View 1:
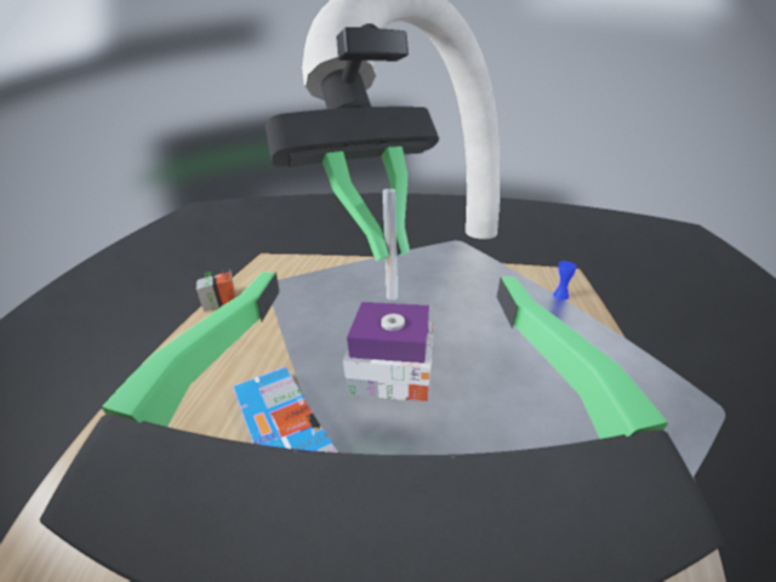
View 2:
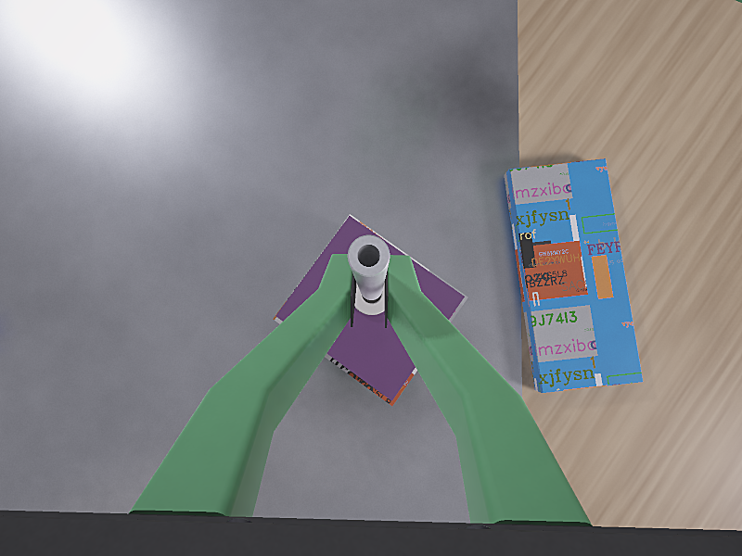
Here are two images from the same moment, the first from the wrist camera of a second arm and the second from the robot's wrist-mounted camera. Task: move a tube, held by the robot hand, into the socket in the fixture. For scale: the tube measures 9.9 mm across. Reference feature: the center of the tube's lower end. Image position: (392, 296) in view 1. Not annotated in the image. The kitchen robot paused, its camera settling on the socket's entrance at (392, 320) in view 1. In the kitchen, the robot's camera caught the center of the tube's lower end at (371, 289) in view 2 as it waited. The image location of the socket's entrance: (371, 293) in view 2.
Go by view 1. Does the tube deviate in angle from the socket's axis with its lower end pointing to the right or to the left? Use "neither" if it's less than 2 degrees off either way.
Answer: neither
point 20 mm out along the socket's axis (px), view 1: (392, 302)
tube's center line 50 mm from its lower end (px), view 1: (390, 245)
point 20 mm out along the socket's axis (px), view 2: (371, 290)
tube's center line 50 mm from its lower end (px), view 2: (370, 277)
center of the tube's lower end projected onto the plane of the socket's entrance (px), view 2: (371, 293)
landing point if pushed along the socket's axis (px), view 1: (393, 320)
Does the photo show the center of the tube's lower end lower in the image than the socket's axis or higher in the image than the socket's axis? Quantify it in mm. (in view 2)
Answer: 0 mm
